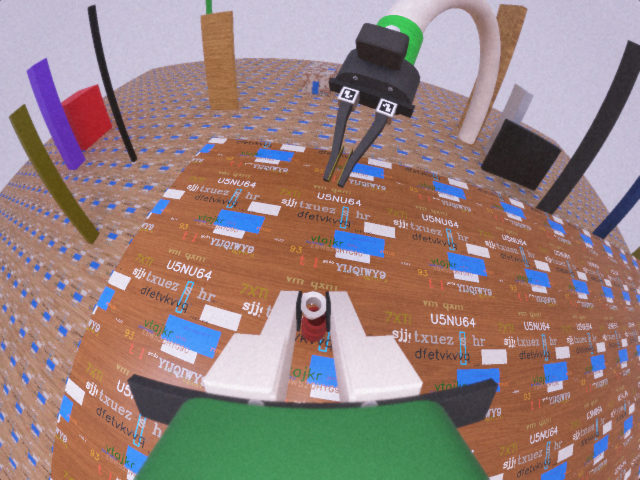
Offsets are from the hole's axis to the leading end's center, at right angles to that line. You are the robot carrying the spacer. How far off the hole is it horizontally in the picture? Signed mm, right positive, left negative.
-5 mm
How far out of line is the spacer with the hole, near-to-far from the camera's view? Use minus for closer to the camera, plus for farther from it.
-3 mm
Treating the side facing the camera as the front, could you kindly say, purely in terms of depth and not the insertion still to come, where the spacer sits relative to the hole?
In front of it
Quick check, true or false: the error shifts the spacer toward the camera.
True
